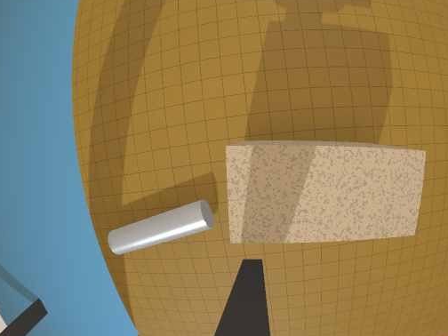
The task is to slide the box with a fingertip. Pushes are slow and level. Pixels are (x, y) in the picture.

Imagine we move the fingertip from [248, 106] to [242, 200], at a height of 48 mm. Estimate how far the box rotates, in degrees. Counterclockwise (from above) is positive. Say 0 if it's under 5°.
37
